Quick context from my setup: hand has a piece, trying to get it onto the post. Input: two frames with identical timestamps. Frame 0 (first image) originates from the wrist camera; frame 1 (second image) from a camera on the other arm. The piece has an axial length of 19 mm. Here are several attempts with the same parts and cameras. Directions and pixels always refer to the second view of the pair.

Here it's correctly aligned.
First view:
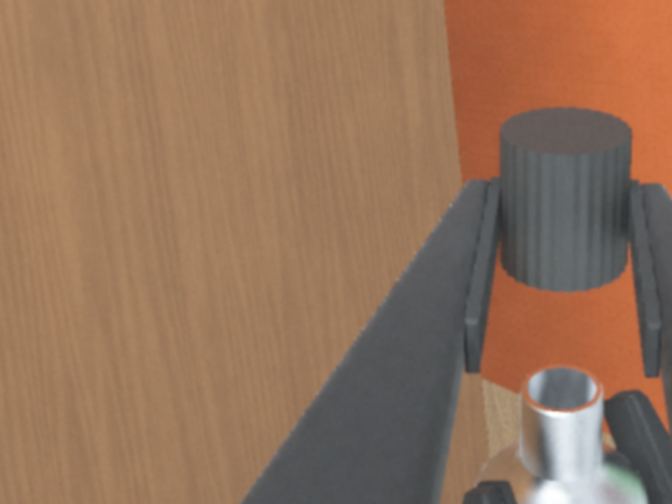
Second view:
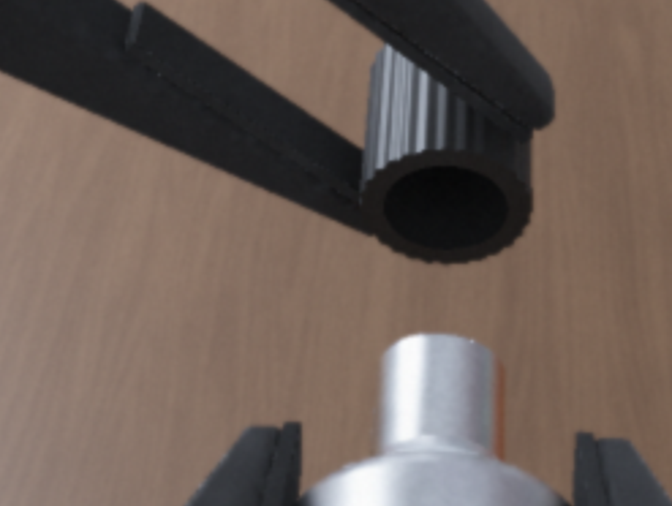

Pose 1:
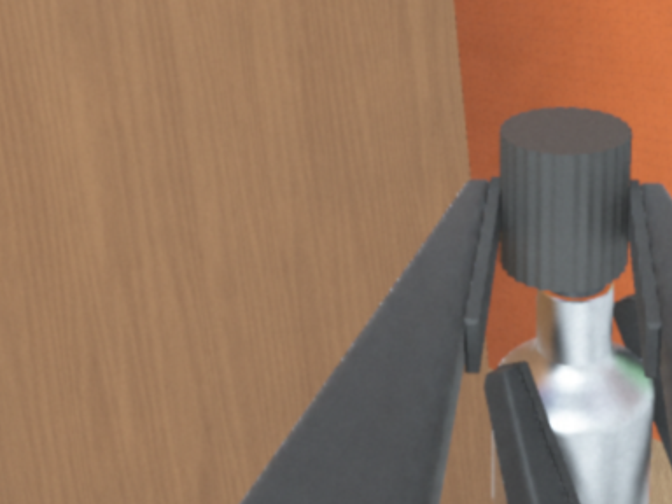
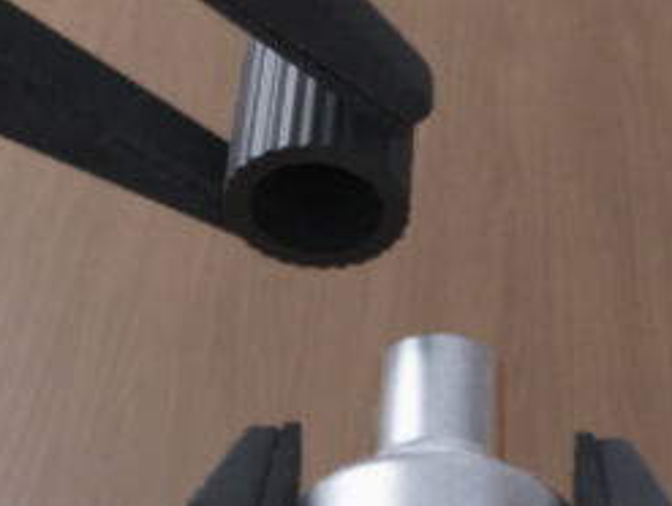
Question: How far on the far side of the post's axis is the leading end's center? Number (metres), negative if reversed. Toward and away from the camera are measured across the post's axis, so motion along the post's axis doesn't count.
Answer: -0.0082
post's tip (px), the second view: (440,372)

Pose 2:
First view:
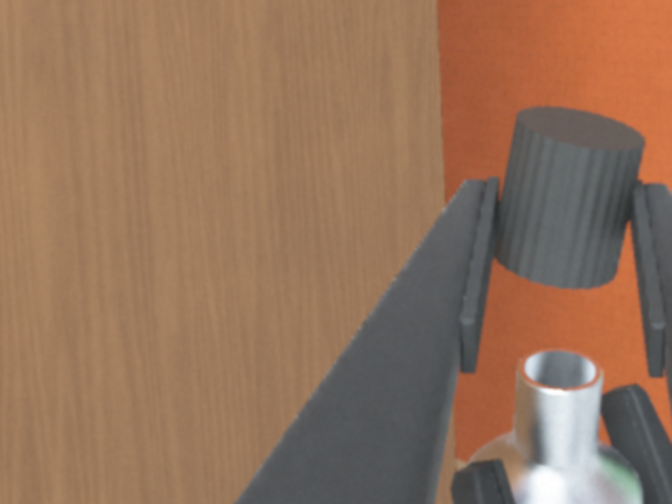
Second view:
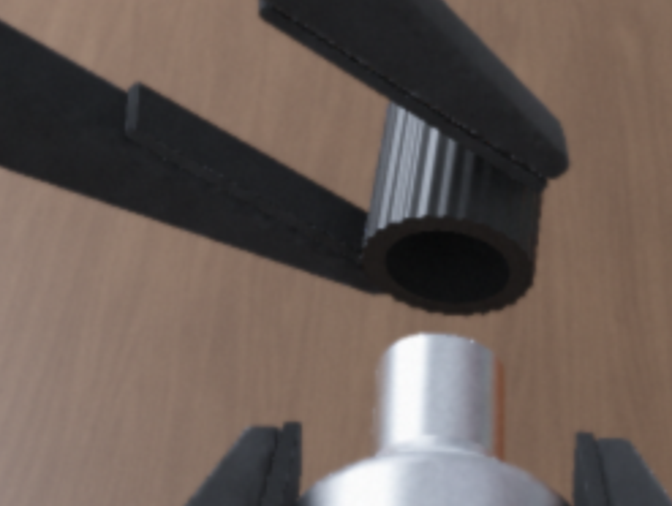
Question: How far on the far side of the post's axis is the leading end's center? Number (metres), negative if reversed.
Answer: +0.0029
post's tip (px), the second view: (440,372)

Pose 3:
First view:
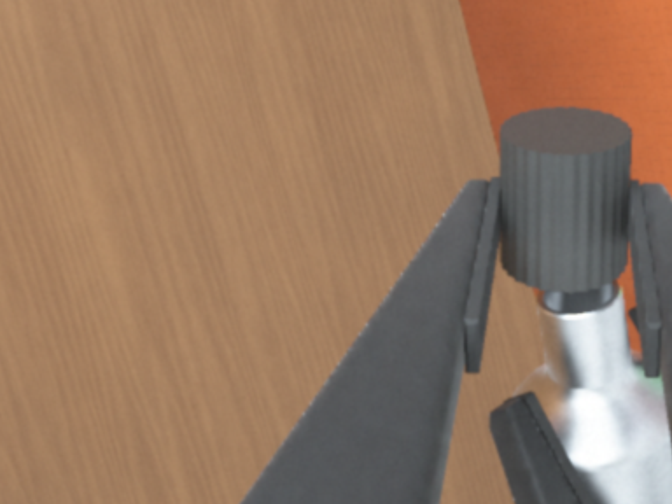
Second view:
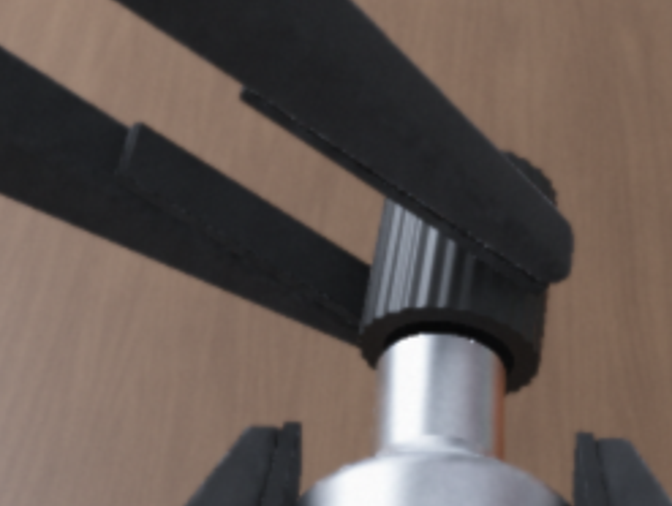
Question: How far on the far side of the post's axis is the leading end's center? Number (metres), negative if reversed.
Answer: +0.0027
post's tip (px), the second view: (440,372)
